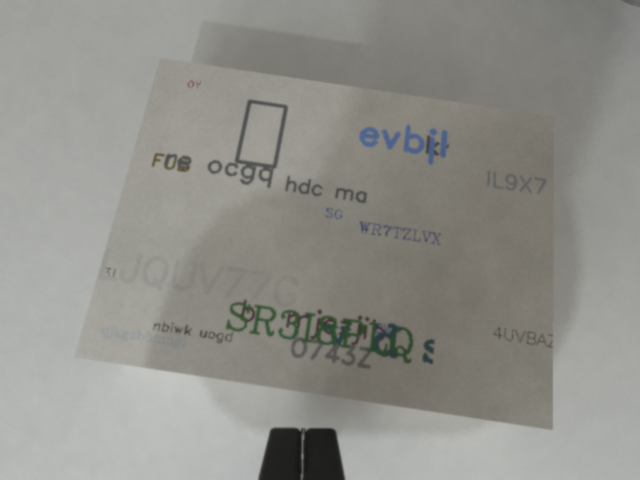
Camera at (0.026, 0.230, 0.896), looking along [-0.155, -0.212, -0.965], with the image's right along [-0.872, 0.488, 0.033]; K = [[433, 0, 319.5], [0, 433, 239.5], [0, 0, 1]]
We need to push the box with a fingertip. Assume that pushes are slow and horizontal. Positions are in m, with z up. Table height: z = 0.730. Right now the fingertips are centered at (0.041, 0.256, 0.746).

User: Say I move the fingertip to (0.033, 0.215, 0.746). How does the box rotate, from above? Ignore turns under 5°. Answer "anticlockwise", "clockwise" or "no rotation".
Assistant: clockwise

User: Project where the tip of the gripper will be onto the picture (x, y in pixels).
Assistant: (266, 325)

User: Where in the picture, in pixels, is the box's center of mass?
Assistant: (333, 239)
